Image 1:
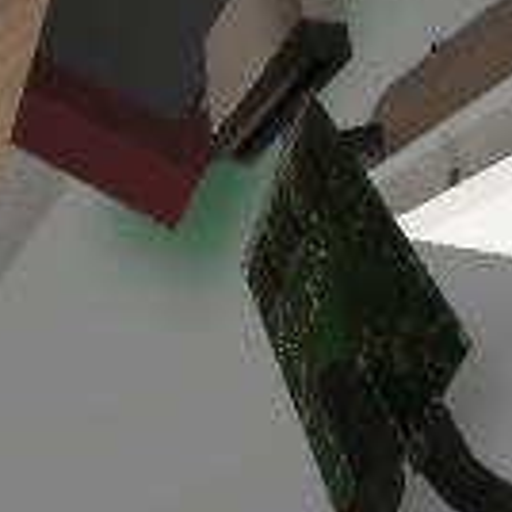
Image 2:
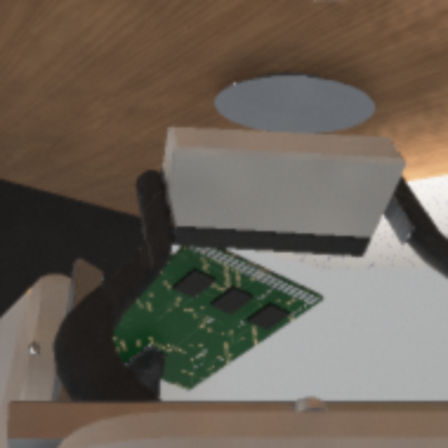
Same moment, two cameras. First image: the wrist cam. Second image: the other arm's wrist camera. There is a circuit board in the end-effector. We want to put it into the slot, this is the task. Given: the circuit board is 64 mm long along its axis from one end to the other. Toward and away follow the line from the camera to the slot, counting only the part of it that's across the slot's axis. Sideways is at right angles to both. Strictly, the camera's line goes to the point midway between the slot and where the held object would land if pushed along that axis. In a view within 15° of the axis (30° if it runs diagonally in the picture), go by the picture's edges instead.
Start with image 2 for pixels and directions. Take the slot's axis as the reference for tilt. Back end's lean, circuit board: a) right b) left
b

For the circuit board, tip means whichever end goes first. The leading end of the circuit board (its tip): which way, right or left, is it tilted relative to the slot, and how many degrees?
Right, 26.0°

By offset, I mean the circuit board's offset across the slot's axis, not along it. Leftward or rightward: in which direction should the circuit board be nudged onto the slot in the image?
Leftward

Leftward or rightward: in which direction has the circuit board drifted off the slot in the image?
Rightward
